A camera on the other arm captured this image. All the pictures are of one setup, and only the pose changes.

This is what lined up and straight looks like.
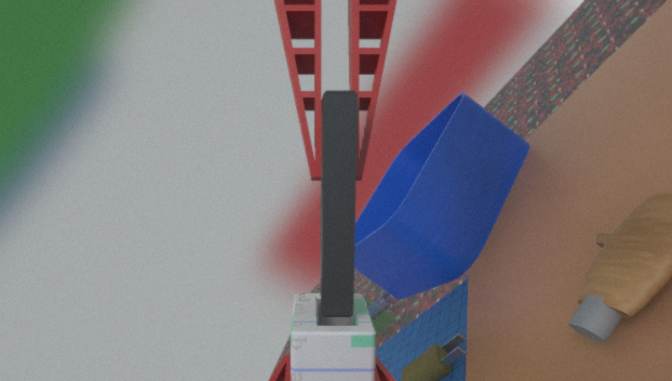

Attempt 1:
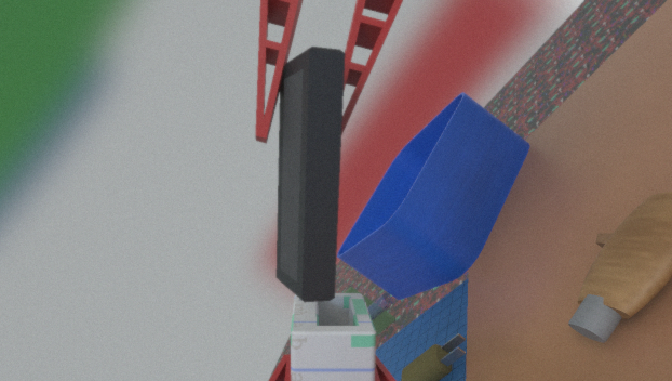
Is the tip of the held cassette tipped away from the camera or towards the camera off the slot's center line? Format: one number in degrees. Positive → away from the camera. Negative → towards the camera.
-2.1
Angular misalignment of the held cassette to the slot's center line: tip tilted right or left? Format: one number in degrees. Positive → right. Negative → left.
-1.8
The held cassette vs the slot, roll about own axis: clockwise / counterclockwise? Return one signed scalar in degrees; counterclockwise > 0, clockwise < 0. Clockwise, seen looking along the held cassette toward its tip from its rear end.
18.7
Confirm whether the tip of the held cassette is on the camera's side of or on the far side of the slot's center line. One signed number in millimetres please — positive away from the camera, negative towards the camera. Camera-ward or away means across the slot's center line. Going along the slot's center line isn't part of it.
-14.2
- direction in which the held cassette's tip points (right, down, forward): [-0.03, 0.98, 0.19]

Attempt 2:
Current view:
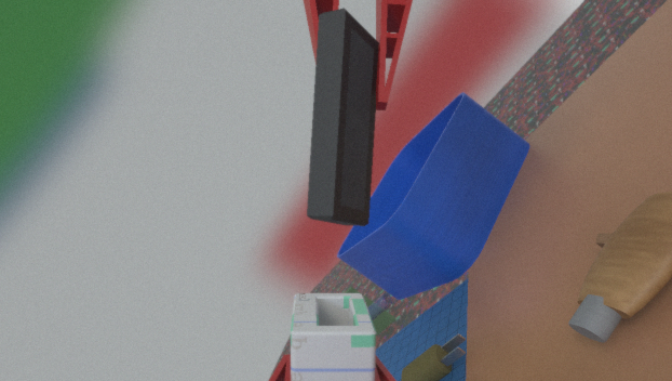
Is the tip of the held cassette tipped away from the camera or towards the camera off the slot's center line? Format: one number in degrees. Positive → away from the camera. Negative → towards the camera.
-12.5
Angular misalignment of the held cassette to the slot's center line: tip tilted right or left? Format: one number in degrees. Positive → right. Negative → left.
-2.8
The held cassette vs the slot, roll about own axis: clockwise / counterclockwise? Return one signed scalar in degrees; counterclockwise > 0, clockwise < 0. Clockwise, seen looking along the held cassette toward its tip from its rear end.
-31.2
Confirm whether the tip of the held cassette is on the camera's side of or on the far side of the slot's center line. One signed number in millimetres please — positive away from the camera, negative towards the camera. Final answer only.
10.3
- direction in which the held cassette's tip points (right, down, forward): [-0.06, 1.00, 0.01]

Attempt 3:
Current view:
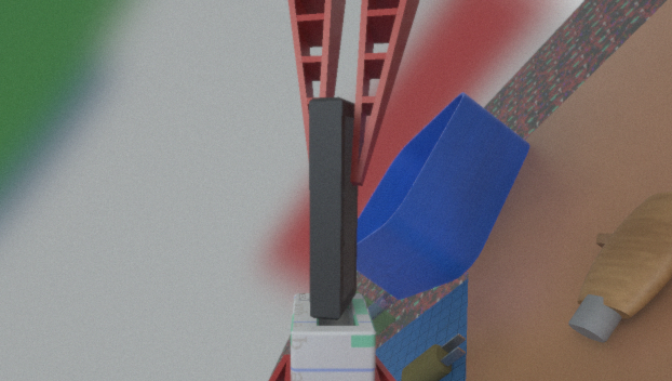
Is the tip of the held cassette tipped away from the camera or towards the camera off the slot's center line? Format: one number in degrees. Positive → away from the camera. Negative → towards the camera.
0.2
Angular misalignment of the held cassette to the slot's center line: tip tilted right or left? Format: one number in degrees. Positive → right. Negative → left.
0.2
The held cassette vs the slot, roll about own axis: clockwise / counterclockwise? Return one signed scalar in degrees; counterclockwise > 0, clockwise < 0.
-15.8
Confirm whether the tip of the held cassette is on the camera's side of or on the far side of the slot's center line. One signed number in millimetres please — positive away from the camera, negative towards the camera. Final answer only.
2.4
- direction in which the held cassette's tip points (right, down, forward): [0.00, 0.97, 0.23]

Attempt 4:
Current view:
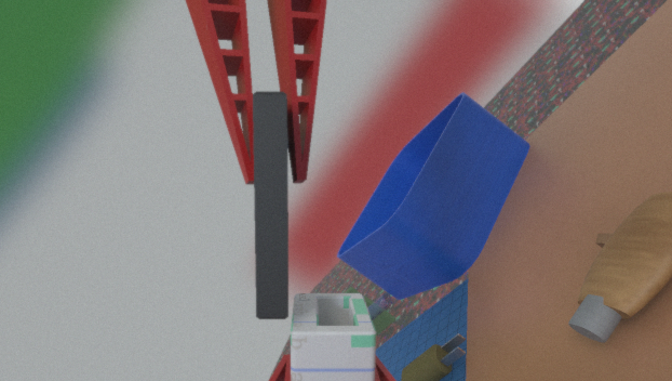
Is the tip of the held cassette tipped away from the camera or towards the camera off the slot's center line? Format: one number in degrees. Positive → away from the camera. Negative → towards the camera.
-4.1
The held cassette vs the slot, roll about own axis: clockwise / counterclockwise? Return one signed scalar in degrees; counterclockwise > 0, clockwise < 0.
2.2
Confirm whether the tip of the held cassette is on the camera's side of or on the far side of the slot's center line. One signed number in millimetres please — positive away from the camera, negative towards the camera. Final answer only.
-2.2
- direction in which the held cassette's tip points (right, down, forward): [0.00, 0.99, 0.15]
